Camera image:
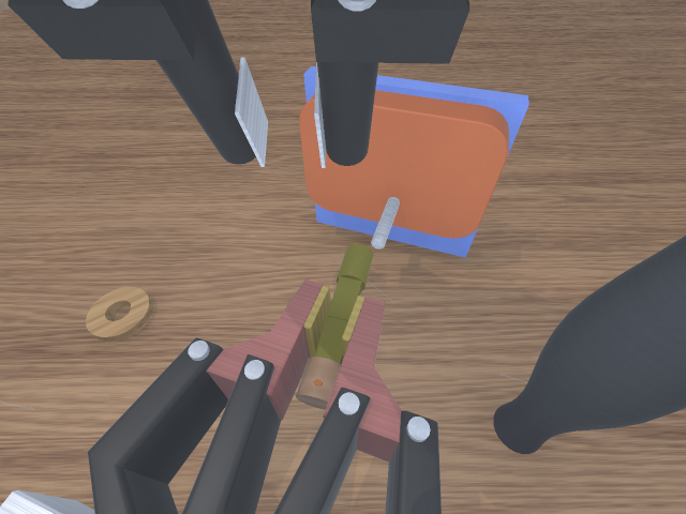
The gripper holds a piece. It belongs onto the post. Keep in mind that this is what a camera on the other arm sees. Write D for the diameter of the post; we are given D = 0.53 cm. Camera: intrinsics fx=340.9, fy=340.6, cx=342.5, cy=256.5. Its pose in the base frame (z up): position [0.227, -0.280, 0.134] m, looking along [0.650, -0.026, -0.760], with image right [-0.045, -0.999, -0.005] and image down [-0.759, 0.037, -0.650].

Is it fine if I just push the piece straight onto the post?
No. Tilt the piece's tail end 5° to the left and 3° toward the viewer, pivoting on its leading end. Shift the piece 5 mm to the right and 6 mm away from the viewer. Then guide it straight on.
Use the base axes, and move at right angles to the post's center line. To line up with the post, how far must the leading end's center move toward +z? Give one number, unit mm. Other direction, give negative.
-7
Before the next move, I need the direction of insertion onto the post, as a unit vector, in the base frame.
[0.93, -0.37, 0.00]
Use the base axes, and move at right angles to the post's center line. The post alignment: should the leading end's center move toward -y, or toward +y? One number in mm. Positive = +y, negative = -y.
-3
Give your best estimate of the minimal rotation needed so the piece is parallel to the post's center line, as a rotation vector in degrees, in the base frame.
[1, 4, -4]
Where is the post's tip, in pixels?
[377, 245]
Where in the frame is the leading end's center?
[359, 252]
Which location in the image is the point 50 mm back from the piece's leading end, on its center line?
[317, 397]
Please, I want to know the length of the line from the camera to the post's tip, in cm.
13.0 cm
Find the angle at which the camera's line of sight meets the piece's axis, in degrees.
53°
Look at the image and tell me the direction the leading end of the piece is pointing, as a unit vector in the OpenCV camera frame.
[0.25, -0.78, 0.58]
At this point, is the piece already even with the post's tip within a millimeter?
No
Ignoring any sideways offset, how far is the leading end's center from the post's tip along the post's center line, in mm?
11 mm
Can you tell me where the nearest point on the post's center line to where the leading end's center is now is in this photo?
[369, 266]
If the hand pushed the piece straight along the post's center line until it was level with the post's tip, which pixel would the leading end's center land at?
[368, 231]
